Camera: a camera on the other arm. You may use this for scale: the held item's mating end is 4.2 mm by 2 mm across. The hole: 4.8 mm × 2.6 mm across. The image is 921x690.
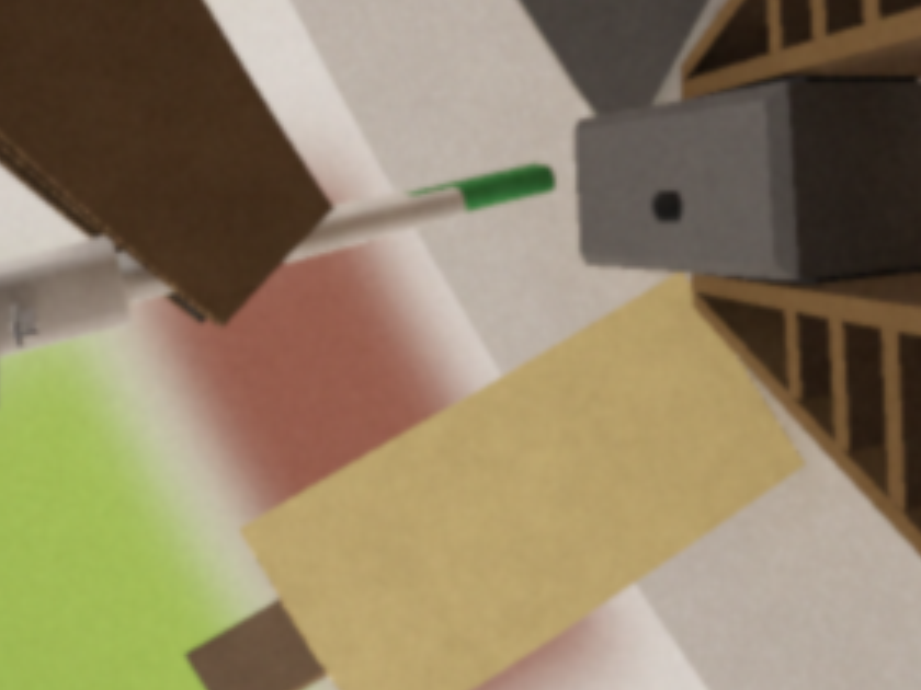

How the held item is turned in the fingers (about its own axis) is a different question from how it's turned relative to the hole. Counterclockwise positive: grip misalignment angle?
-10.5°
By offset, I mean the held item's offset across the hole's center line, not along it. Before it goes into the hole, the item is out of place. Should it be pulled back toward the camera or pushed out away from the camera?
Pushed out
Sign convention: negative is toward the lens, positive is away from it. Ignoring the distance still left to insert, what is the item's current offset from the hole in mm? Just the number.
-2
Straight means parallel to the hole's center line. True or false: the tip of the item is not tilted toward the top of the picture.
False
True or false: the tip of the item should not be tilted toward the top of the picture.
True
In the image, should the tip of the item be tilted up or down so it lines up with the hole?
down
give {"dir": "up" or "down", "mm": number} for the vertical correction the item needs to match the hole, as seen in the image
{"dir": "down", "mm": 3}
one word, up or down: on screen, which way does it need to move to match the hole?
down
